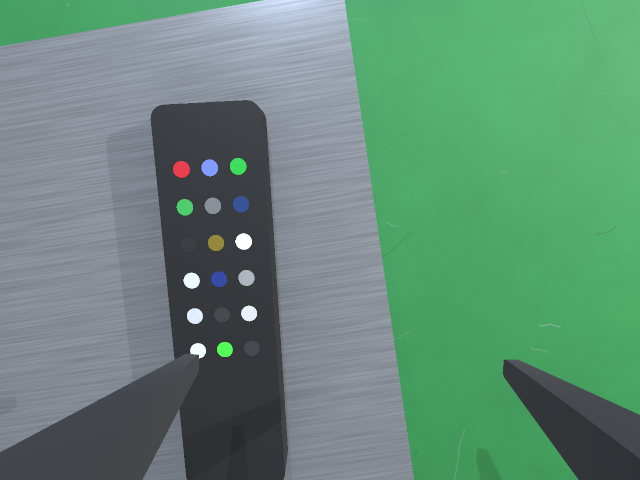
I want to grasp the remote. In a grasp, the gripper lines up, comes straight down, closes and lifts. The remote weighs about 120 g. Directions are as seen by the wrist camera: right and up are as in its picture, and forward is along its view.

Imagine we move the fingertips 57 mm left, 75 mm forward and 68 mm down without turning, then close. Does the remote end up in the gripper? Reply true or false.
true

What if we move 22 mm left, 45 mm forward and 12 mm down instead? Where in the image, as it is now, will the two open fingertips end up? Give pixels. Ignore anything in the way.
(174, 360) and (408, 364)

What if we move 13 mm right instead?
(237, 361) and (542, 366)
